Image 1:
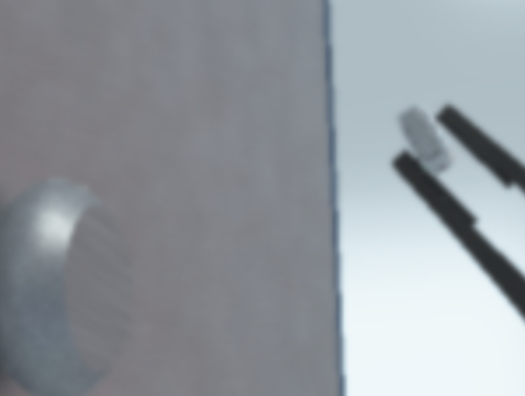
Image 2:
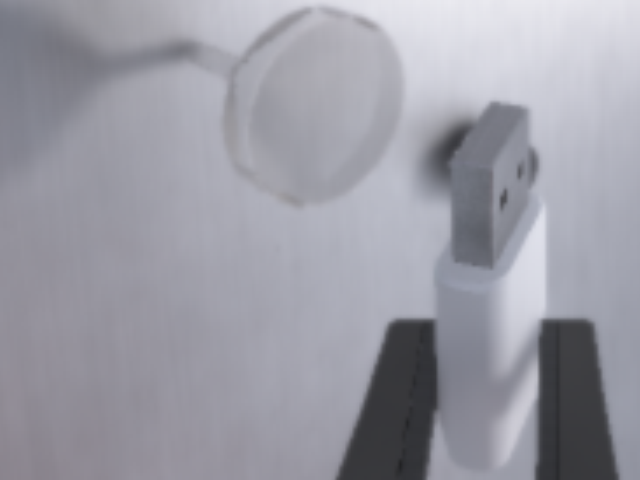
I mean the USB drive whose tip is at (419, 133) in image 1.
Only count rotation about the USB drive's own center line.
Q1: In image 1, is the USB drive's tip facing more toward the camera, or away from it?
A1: toward
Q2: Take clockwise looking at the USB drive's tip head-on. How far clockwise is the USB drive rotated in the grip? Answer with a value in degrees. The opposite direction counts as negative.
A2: 16
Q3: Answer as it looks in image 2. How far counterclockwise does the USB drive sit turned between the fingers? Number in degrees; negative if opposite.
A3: -16
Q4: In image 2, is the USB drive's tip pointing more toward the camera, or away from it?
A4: toward
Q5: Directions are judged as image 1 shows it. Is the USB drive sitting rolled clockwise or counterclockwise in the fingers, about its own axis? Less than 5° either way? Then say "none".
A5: clockwise
